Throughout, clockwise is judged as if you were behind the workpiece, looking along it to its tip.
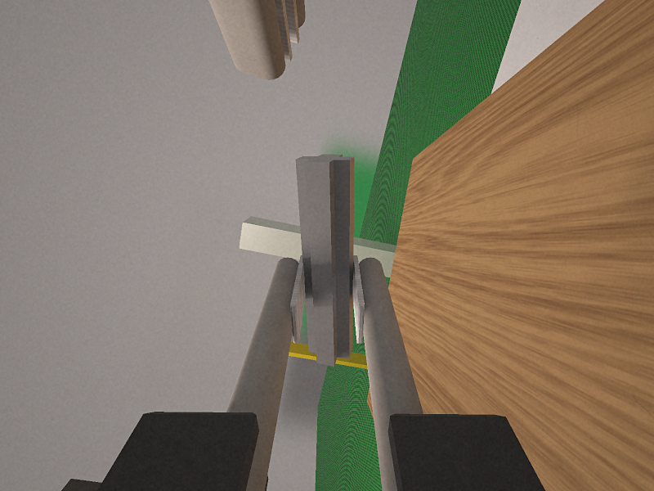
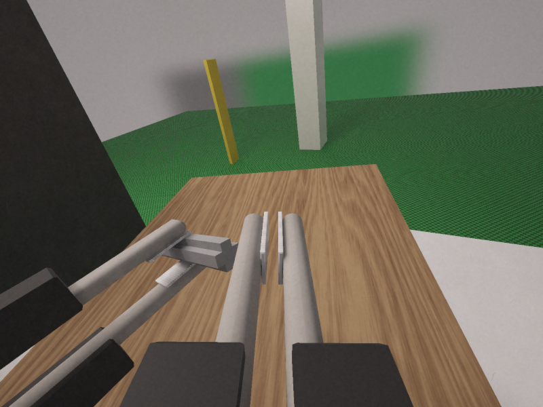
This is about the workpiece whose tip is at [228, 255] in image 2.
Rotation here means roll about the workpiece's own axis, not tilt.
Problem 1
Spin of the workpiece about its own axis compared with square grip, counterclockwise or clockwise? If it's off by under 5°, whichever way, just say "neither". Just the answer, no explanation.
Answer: counterclockwise
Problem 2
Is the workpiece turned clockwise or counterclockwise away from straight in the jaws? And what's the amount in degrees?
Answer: 14° counterclockwise
